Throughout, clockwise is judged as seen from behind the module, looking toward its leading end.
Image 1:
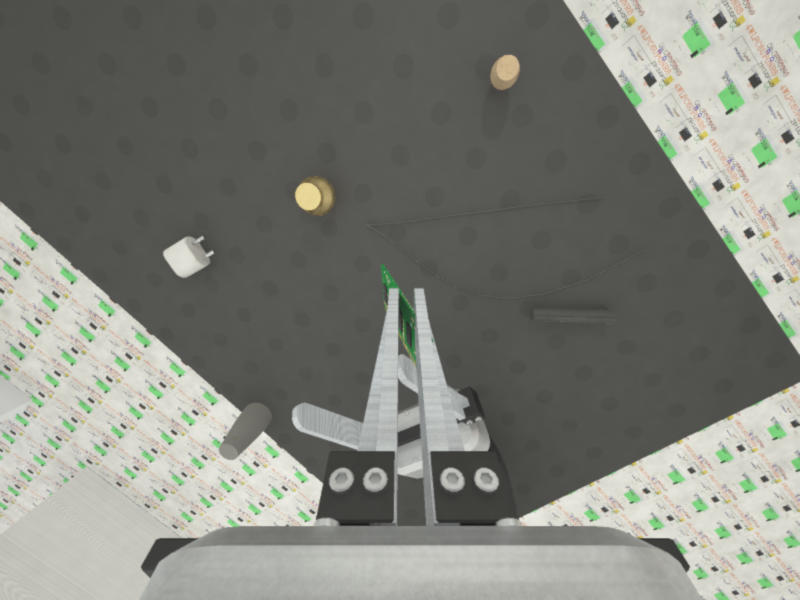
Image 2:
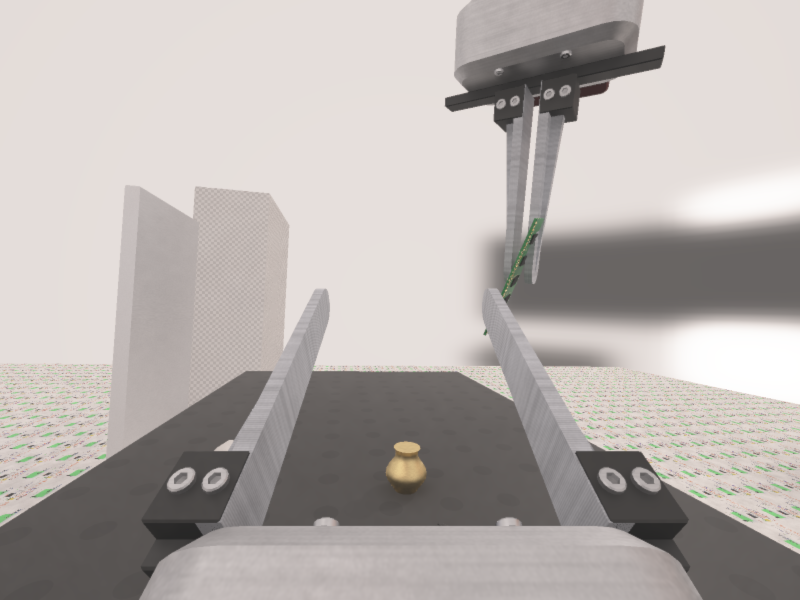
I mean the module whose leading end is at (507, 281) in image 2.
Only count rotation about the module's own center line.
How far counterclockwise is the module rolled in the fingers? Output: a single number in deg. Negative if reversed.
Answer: 19
